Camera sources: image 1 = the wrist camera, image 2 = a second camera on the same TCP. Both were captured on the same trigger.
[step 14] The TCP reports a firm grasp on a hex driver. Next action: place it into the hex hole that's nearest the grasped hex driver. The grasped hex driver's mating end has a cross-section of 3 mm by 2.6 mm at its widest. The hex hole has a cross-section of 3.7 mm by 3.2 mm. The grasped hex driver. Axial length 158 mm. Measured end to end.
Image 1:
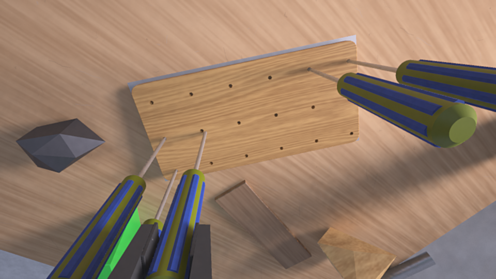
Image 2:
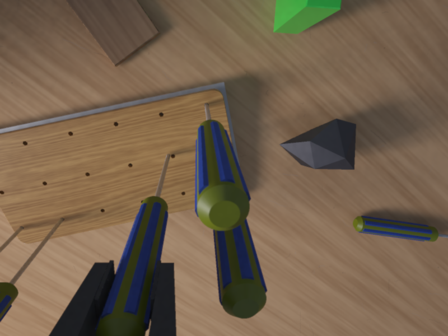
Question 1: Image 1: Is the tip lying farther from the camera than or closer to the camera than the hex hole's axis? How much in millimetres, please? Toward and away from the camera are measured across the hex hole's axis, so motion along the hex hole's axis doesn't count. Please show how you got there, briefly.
Image 1: tip at [205, 132], hex hole at [201, 130]
Image 2: tip at [168, 155], hex hole at [172, 156]
Let g be the gap along the axis, d the offset away from image 1's camera, and s the offset to the right in image 1
s ≈ 3.6 mm
In image 1 it looks 0.6 mm out along the axis: 0.35 g + 0.94 d - 0.02 s = 0.6
In image 2 it looks -0.1 mm out along the axis: 0.35 g - 0.93 d - 0.06 s = -0.1
Solving: g = 1.1 mm, d = 0.3 mm
=> farther, 0.3 mm

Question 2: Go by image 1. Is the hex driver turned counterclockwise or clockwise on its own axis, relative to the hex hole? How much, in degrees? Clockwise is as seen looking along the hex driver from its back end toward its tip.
Can't tell exactly from this view: somewhere between 65 deg clockwise and 0 deg. I'd look again from closer, or from another side.

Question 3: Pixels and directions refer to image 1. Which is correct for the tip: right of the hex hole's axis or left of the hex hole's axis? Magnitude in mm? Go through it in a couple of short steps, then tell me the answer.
Tip at [205, 132], hex hole at [201, 130]
Gap along the axis ≈ 1.1 mm
Pushed straight in, it lands at [205, 132]
Its miss has a component of 4.0 px right
Scale that way ≈ 1.13 px/mm
Offset = 4.0 / 1.13 = 3.5 mm
=> right, 3.5 mm

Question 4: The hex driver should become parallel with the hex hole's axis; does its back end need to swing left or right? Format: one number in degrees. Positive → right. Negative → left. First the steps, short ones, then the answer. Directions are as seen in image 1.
Tip at [205, 132]
50 mm back along its center line: [199, 156]
If it were straight, that would be at [199, 156]
The difference has a component of 0.0 px right
At about 1.42 px/mm, that's 0.0 / 1.42 = 0.0 mm
Its back end leans asin(0.0 / 50) = 0° that way
=> 0
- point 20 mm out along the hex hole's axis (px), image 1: [199, 138]
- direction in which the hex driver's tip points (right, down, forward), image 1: [-0.09, -0.38, 0.92]
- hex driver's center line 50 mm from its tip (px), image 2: [161, 182]
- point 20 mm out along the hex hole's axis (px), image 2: [170, 165]
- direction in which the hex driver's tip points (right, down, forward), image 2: [-0.09, -0.38, 0.92]
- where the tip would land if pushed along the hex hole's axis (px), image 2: [168, 154]
